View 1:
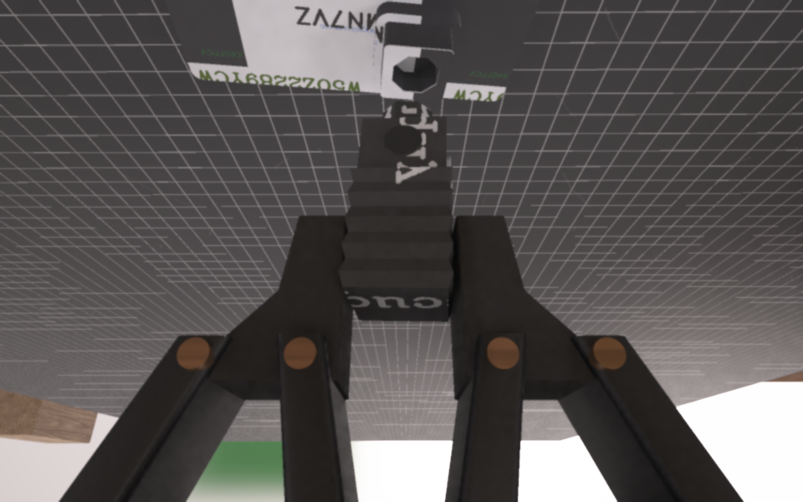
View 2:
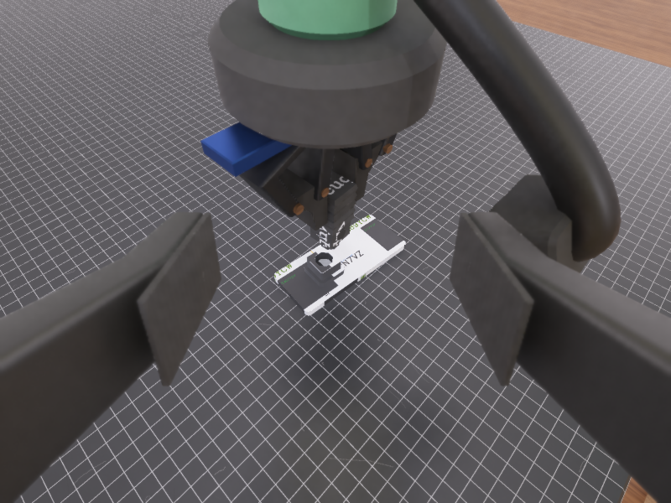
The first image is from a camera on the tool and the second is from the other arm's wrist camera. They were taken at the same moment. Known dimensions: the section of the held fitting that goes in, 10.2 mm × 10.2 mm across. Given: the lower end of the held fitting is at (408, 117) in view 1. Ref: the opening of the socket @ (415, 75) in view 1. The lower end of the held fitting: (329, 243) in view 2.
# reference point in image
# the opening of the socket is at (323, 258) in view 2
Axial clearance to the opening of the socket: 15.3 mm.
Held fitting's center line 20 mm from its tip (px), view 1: (404, 198)
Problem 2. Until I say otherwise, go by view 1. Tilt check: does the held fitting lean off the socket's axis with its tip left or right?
Right
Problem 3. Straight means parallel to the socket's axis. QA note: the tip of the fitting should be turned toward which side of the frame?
Left
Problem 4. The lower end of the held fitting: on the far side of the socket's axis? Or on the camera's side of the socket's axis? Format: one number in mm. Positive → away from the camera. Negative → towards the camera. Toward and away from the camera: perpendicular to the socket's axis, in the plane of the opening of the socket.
-3
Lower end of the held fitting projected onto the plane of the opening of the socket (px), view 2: (329, 260)
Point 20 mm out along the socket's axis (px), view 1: (416, 145)
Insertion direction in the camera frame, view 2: [-0.01, 0.64, 0.77]
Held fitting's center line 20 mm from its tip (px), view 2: (330, 217)
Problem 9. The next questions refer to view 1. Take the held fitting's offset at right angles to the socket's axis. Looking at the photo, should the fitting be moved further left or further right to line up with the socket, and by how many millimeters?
Further right, 2 mm
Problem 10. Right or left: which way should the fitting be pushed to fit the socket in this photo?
It should be pushed to the right.
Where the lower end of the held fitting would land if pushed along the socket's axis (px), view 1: (407, 64)
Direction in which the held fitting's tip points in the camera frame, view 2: [-0.04, 0.66, 0.75]
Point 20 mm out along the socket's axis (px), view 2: (323, 236)
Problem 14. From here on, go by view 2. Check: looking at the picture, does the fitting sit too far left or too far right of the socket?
Too far right
